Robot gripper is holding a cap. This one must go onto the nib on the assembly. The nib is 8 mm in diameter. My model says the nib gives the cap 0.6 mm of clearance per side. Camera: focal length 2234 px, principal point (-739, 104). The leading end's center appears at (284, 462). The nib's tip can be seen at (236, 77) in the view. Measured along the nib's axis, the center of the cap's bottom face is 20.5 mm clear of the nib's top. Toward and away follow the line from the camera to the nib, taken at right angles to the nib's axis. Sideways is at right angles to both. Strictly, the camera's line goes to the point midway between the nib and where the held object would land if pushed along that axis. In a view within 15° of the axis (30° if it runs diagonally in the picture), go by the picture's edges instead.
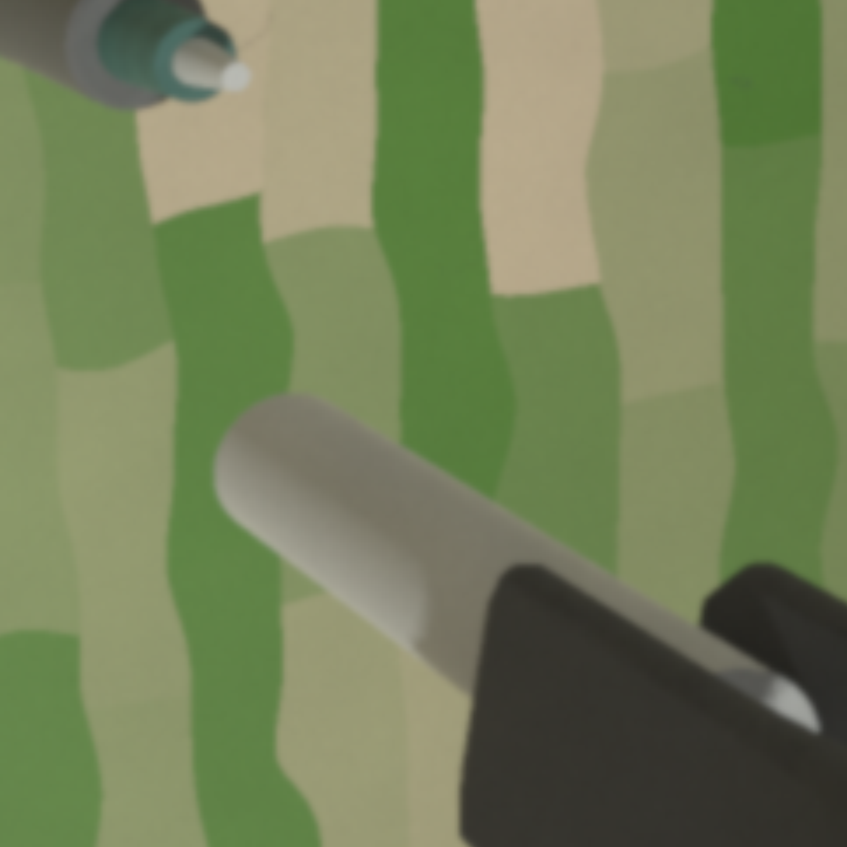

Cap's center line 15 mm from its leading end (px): (401, 542)
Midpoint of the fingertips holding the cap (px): (598, 689)
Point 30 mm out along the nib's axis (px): (456, 163)
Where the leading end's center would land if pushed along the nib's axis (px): (156, 373)
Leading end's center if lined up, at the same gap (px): (377, 132)
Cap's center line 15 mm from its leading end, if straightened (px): (399, 542)
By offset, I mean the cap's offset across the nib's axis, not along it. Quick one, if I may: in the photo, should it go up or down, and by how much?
Up, 24 mm
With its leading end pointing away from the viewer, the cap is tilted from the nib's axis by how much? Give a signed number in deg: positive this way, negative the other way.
-1
